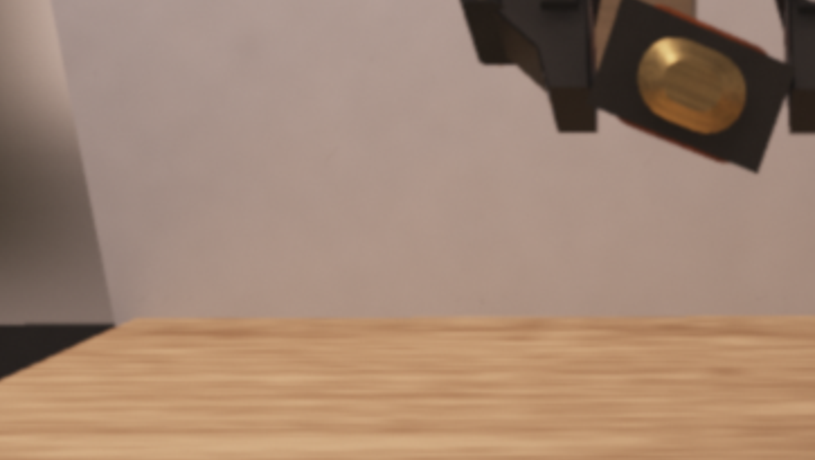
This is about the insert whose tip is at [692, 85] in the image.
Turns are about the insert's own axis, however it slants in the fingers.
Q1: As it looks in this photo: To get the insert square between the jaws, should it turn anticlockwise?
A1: Yes
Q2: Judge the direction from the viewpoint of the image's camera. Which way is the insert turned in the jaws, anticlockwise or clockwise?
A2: Clockwise
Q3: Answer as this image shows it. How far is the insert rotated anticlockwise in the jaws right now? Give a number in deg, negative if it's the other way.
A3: -22
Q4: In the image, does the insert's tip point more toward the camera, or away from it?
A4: Toward
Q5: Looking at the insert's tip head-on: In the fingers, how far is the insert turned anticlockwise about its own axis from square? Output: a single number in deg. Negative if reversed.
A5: -22
